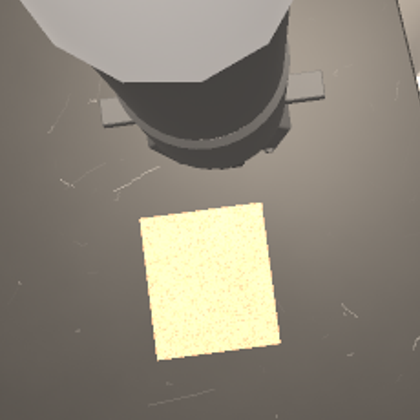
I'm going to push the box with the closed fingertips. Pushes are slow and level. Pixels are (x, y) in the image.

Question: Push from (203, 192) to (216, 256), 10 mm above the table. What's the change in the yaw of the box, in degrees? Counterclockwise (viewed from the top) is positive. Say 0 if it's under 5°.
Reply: 0
